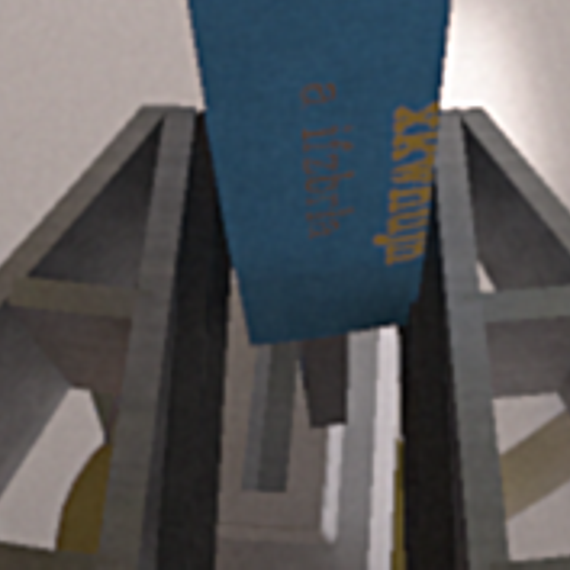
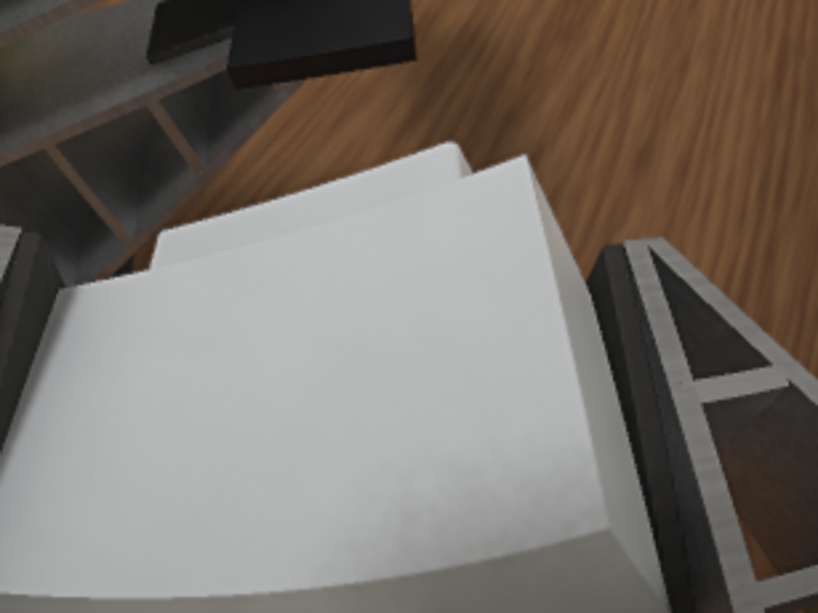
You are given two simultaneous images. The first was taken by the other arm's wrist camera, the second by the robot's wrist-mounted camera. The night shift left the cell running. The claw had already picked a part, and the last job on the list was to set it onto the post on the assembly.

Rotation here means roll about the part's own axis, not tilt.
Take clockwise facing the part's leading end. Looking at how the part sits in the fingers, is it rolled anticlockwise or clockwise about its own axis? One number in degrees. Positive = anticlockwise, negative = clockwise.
-26
